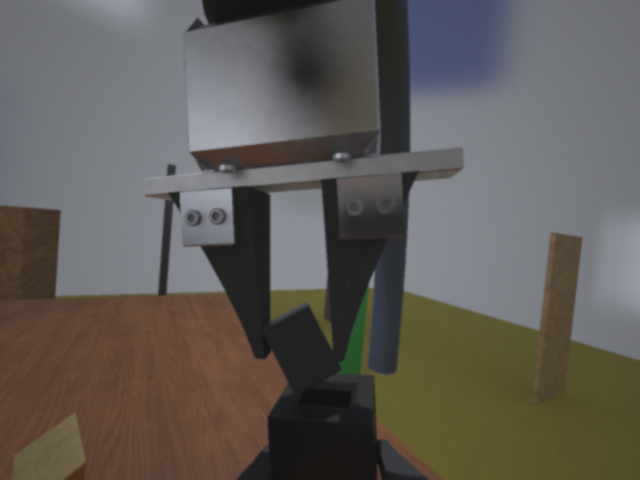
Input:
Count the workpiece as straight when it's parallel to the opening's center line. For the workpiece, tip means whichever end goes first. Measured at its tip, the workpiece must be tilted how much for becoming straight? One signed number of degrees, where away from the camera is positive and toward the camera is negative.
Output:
+4.8°
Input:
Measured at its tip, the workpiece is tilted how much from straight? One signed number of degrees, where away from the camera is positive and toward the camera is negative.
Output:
-4.8°
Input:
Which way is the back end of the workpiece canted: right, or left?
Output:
It's canted left.
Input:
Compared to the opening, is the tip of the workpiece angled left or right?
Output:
Right.
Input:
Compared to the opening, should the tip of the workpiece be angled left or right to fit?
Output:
Left.
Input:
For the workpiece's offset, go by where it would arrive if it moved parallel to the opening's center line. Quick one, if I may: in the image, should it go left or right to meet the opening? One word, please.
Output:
right
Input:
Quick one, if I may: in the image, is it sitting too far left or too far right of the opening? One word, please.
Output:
left
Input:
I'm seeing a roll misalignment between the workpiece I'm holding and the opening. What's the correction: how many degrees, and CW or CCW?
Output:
16.9° CW
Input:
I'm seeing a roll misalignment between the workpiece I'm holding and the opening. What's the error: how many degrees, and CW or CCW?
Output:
16.9° CCW
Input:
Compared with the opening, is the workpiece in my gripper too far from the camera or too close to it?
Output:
It's too close to the camera.
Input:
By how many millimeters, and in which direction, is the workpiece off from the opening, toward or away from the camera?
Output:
2 mm toward the camera
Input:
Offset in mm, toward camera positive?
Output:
2 mm
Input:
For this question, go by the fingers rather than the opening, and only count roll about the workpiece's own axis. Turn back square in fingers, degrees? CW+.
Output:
+17.1°
